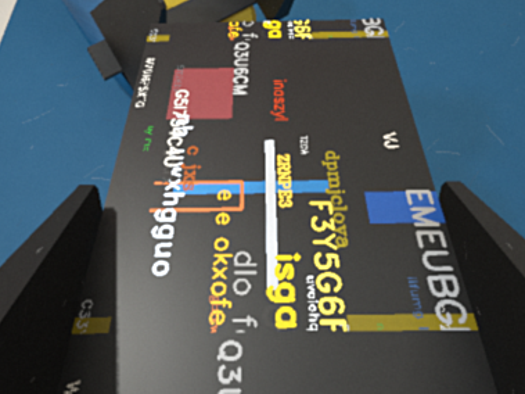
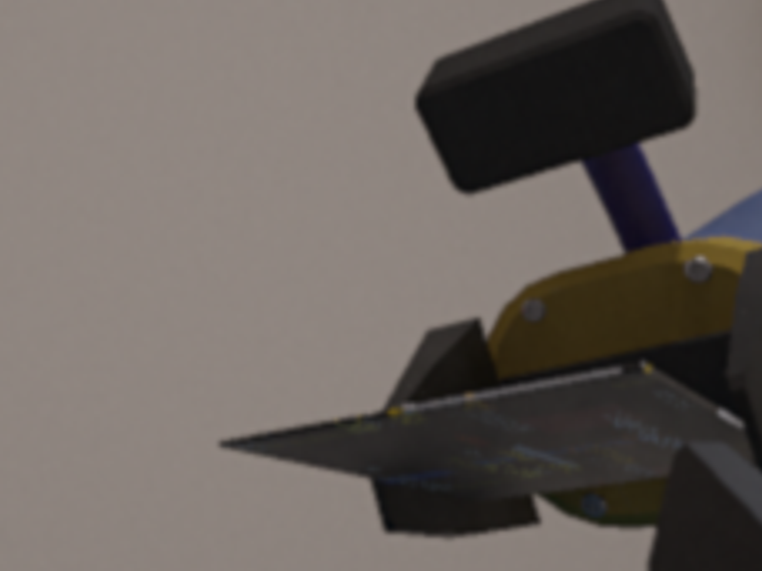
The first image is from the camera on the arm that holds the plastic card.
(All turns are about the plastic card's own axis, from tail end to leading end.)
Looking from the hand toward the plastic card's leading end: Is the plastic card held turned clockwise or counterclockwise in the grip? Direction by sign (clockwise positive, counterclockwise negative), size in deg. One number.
-1
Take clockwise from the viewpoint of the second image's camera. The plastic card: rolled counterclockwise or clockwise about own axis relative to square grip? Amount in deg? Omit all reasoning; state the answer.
Clockwise, 1°
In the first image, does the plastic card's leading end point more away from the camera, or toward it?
Away
